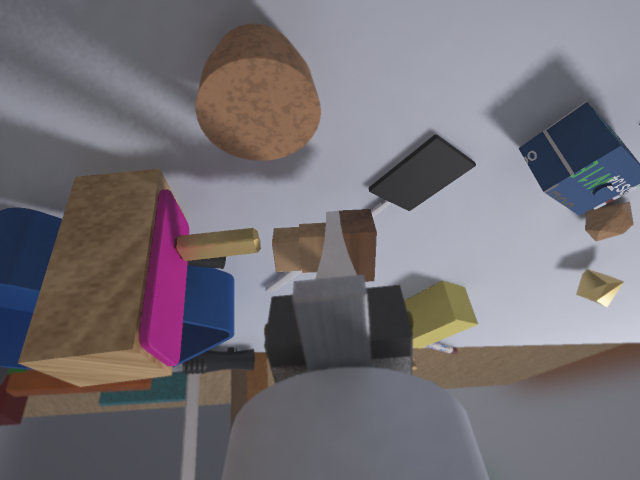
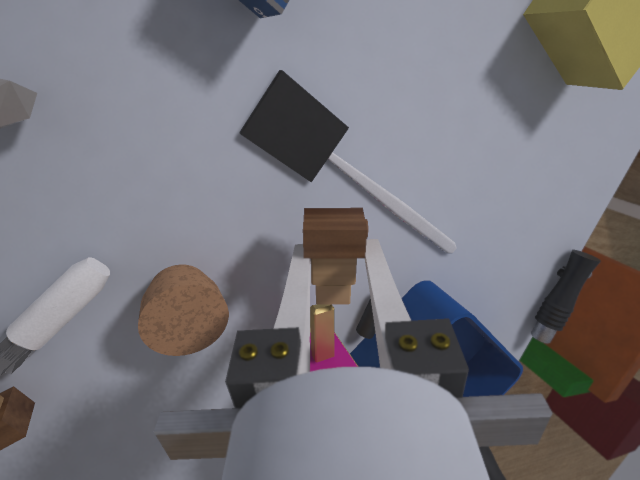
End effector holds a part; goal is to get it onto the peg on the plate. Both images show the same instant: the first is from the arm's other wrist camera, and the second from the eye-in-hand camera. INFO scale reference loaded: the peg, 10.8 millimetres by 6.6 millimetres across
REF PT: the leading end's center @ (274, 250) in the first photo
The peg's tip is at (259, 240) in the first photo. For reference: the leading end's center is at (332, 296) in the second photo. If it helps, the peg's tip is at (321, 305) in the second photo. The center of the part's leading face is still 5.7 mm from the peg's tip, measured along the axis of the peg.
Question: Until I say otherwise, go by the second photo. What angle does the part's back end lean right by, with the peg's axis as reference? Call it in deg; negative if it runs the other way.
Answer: +1

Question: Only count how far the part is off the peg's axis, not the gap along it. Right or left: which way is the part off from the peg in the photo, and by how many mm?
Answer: Right, 5.2 mm

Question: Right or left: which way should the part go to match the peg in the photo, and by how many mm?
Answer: Left, 5.2 mm

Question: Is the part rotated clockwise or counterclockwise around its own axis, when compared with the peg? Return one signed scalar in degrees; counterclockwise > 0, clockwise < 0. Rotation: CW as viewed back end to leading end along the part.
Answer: -23

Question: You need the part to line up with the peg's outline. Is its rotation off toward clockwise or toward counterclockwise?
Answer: It's off toward clockwise.

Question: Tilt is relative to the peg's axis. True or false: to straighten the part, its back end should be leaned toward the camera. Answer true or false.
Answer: false

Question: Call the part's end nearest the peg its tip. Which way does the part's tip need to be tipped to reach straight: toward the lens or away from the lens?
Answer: Toward the lens, by 4°.
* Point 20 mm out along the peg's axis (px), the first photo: (307, 234)
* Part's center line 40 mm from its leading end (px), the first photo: (369, 245)
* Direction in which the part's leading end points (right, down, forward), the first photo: [-1.00, 0.05, 0.00]
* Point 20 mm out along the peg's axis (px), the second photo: (320, 269)
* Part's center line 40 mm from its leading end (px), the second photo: (334, 220)
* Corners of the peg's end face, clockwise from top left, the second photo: (311, 305), (328, 300), (331, 305), (315, 310)
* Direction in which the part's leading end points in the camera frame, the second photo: [0.00, 0.84, 0.54]
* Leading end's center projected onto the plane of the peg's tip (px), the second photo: (332, 306)
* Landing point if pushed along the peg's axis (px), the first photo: (261, 251)
